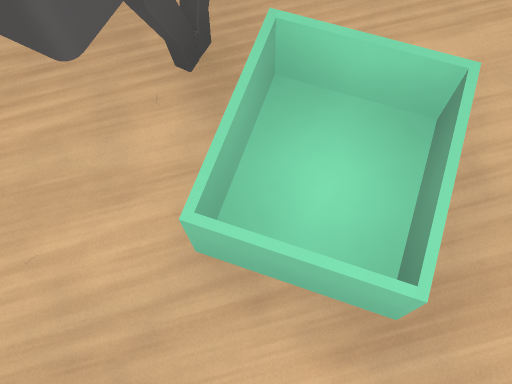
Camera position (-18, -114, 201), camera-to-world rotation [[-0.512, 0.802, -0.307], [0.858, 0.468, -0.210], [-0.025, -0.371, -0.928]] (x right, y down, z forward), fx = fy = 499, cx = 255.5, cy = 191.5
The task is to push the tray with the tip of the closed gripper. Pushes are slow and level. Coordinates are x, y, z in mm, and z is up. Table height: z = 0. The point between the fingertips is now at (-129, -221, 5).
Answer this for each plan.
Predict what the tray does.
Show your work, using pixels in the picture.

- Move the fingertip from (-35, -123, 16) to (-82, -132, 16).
Center of mass: (330, 166)
Path: (272, 336) to (311, 216)
Looking along the push, its line passes 1 mm left of the center of mass.
That leaves almost no lever to turn it.
Answer: It slides along with almost no turn.
